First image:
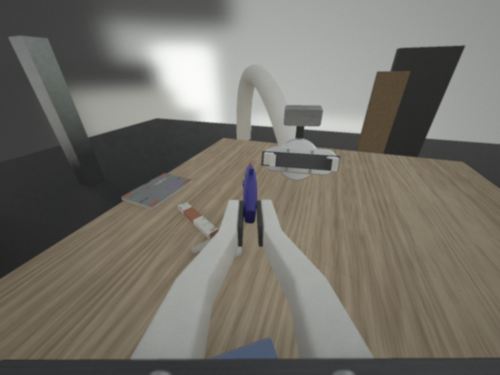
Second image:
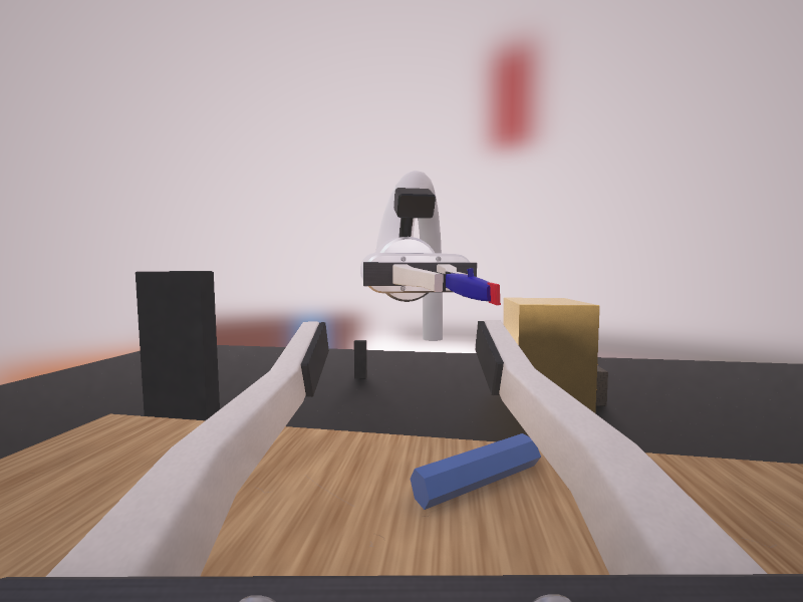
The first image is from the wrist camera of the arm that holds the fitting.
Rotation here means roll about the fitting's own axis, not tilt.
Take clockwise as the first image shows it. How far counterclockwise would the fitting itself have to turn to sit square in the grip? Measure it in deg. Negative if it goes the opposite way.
+7

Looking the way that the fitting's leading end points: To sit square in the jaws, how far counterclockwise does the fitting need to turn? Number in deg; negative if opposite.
+7

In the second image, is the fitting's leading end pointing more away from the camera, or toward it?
toward
